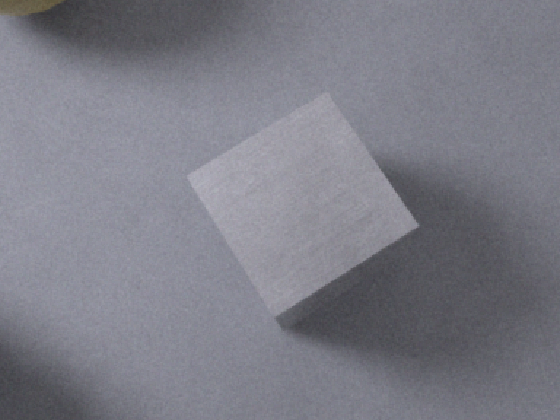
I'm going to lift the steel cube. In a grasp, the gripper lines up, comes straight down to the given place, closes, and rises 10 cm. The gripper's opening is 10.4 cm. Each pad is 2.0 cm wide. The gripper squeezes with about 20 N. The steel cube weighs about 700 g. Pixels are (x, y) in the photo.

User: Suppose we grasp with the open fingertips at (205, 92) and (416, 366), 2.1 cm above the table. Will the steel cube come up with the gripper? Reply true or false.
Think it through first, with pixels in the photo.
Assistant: Way in: clear.
The fingers overlap it by 2.3 cm from their tips.
Width at the pads: 4.6 cm
Once gripped, the pads press on it head-on.
Weight: about 700 g
Center of mass: (303, 219), 0.1 cm horizontally from the middle of where it's gripped
The pads can hold that.
Answer: true
